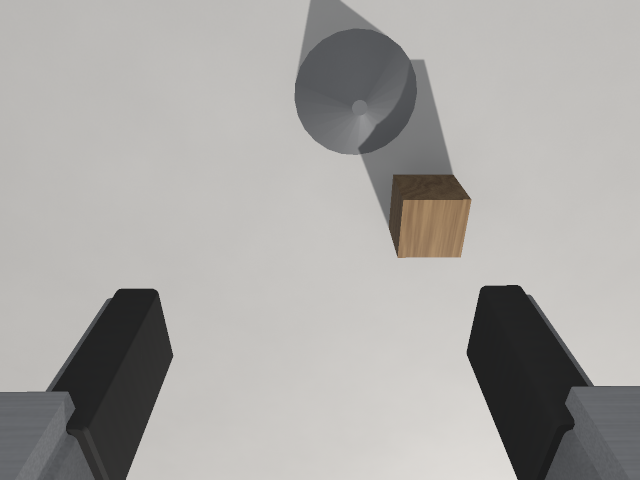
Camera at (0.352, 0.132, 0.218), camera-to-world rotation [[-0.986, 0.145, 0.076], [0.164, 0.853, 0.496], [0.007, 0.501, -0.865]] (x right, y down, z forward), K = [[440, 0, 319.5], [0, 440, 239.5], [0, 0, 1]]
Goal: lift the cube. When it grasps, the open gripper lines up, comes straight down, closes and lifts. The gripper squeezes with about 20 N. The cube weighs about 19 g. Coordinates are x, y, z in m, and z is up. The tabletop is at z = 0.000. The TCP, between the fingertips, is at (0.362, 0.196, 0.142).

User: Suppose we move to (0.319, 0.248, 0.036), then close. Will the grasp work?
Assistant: No.

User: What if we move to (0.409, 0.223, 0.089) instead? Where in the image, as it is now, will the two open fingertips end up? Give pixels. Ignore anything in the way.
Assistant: (113, 299) and (298, 297)
